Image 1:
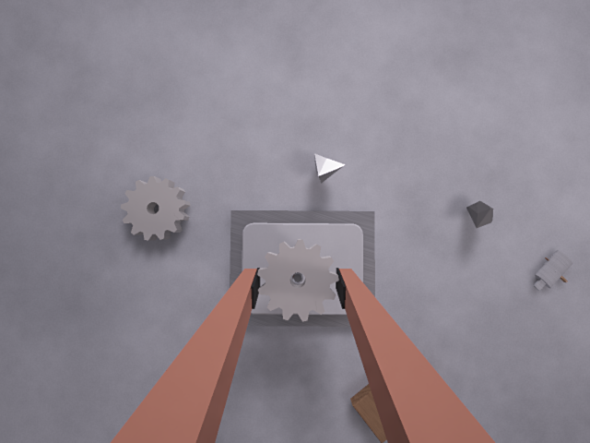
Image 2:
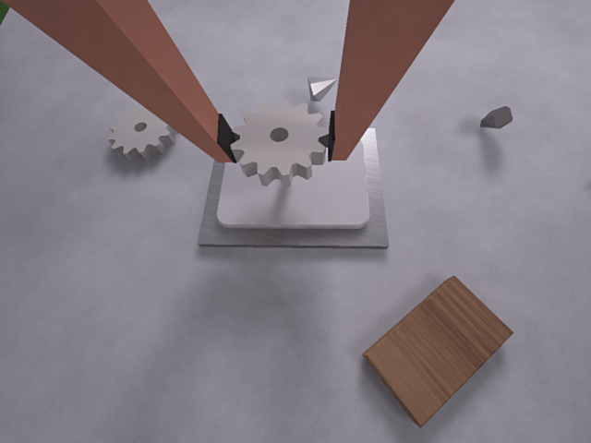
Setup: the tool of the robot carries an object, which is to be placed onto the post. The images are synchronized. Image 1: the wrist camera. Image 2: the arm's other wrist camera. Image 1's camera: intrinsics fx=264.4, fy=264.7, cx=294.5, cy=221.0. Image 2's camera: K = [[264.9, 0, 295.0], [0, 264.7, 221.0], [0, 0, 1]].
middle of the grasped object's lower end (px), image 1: (297, 277)
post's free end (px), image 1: (297, 278)
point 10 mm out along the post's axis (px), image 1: (297, 281)
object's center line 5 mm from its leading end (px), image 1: (297, 279)
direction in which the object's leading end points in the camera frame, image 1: [0.01, 0.05, 1.00]
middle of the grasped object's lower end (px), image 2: (281, 148)
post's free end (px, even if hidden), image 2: (282, 154)
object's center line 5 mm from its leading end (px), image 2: (280, 140)
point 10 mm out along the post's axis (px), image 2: (279, 139)
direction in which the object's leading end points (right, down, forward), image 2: [0.07, 0.42, 0.90]
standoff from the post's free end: 3 mm
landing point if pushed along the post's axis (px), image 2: (282, 152)
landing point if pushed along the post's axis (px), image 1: (297, 276)
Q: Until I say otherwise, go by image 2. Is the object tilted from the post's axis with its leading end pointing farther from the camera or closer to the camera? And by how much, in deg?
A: 0.1° closer
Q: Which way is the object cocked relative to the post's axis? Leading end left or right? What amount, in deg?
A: 0.3° right
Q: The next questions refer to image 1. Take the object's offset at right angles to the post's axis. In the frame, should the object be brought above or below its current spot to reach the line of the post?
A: Below
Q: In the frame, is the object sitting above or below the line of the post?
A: Above
